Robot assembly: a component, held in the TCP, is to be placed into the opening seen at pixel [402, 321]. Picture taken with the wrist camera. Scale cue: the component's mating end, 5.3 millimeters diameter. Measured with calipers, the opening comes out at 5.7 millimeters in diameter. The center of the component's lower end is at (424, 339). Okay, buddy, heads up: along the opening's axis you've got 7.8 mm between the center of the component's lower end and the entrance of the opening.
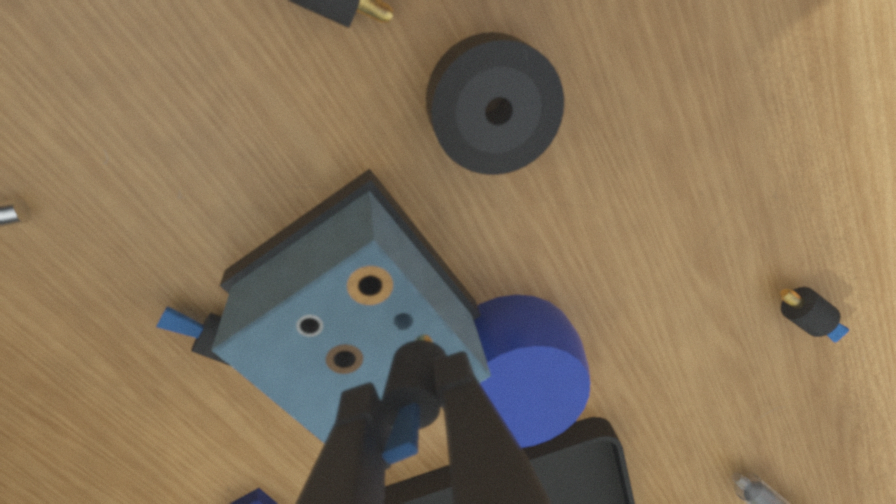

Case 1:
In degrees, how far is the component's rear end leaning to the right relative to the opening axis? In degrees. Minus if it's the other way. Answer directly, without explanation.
-14

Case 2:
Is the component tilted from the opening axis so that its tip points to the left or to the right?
right

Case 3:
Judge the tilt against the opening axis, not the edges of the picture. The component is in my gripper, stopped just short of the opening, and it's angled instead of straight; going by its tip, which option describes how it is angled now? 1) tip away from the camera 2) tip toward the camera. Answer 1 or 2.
1

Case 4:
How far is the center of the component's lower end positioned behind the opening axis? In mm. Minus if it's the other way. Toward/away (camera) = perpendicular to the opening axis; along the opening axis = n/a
1.7

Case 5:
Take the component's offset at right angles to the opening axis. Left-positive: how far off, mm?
-5.3 mm

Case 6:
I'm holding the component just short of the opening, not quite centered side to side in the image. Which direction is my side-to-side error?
Rightward.

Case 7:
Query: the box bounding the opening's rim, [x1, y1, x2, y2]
[393, 313, 412, 329]

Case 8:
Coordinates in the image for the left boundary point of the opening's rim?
(393, 323)

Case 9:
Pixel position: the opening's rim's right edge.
(412, 319)

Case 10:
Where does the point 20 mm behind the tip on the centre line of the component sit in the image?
(414, 386)

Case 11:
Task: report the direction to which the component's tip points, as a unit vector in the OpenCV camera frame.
[0.10, -0.48, 0.87]

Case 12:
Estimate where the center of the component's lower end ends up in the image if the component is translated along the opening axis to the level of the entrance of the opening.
(421, 323)

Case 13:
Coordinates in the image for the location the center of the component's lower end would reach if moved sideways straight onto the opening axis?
(405, 337)
